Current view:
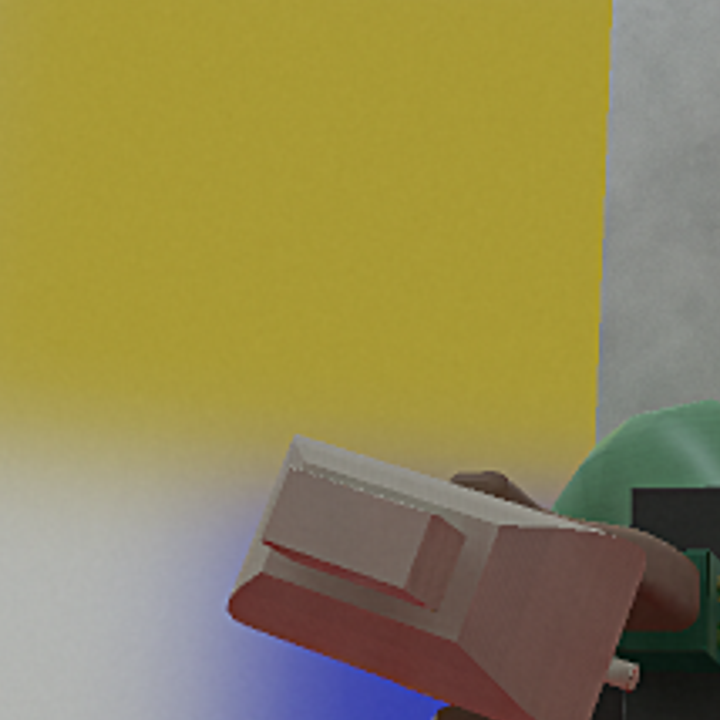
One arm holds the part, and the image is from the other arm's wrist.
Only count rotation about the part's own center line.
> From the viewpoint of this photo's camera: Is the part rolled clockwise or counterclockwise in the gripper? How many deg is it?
clockwise, 17.9°

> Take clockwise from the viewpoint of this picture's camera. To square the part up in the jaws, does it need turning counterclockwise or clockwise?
counterclockwise
